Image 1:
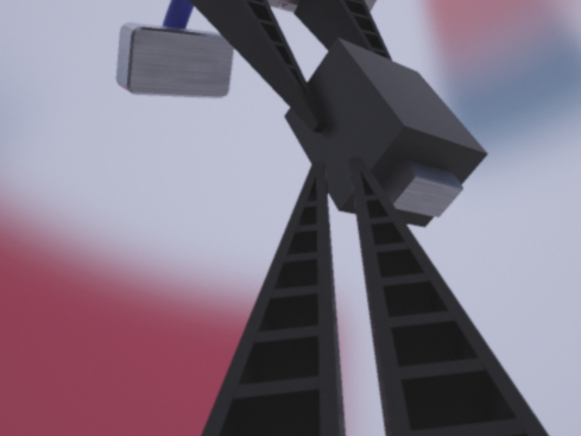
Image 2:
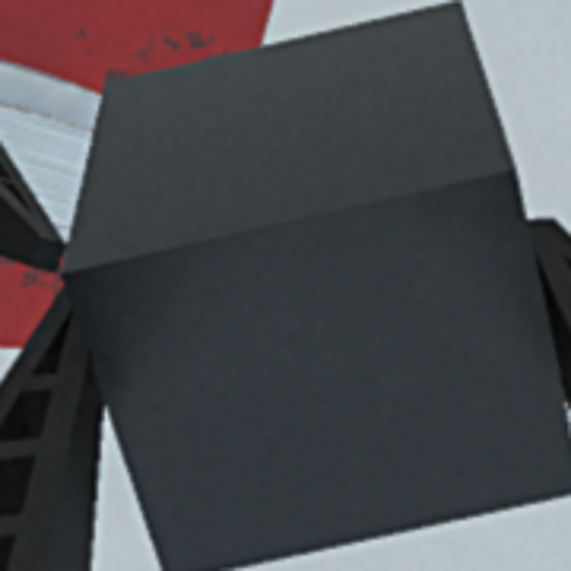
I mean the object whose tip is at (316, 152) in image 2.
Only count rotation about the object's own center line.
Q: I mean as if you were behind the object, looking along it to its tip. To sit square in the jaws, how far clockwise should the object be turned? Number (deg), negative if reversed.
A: 8
